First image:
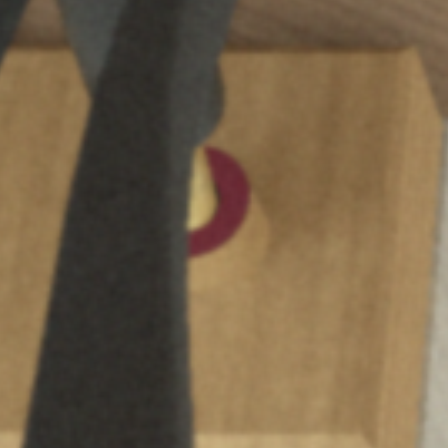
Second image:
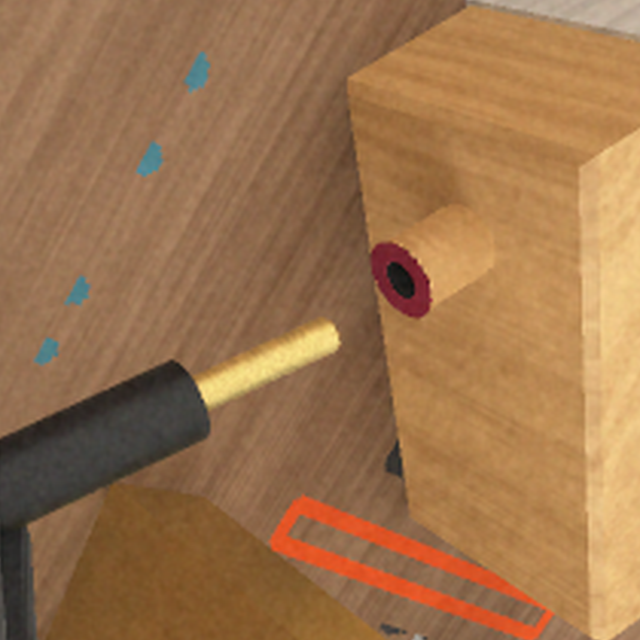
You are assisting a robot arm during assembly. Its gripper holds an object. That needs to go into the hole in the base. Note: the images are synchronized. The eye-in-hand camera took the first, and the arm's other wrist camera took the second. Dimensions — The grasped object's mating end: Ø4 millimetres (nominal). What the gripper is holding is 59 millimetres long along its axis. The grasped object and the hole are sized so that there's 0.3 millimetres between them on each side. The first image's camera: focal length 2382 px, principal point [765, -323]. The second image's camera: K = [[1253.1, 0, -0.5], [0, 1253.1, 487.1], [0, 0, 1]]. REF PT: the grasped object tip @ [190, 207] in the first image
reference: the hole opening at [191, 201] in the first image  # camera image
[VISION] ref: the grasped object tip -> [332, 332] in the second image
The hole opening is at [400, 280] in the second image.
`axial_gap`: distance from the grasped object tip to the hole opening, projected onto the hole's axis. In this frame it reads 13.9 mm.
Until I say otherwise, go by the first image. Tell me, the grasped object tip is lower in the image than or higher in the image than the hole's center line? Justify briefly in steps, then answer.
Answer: Tip at [190, 207], hole at [191, 201]
Gap along the axis ≈ 13.9 mm
Pushed straight in, it lands at [227, 266]
Its miss has a component of 65.4 px toward the bottom of the picture
Scale that way ≈ 11.96 px/mm
Offset = 65.4 / 11.96 = 5.5 mm
So: Lower
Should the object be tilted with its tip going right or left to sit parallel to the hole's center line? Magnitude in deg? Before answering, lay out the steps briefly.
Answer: Tip at [190, 207]
10 mm back along its center line: [174, 151]
If it were straight, that would be at [160, 160]
The difference has a component of 12.9 px right
At about 13.69 px/mm, that's 12.9 / 13.69 = 0.9 mm
Its tail end leans asin(0.9 / 10) = 5° that way, so its tip points left
So: 5° right
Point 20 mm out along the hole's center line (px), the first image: [133, 109]
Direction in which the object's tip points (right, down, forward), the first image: [-0.08, 0.59, 0.80]
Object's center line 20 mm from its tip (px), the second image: [169, 408]
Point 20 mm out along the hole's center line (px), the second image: [260, 368]
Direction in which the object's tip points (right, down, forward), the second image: [0.89, -0.42, 0.20]
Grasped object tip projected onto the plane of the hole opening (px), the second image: [432, 268]
